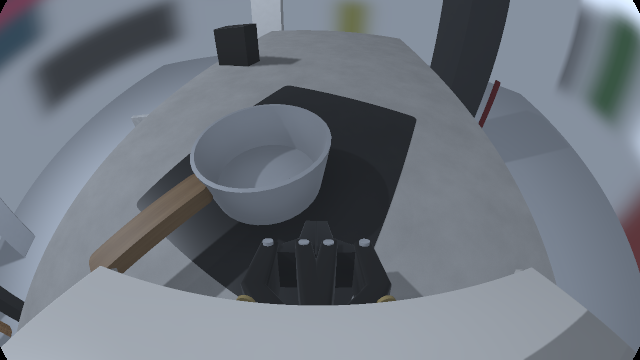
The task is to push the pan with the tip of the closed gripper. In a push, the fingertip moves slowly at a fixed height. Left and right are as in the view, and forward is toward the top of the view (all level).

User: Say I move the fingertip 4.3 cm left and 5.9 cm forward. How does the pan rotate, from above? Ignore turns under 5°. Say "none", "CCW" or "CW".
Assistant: none
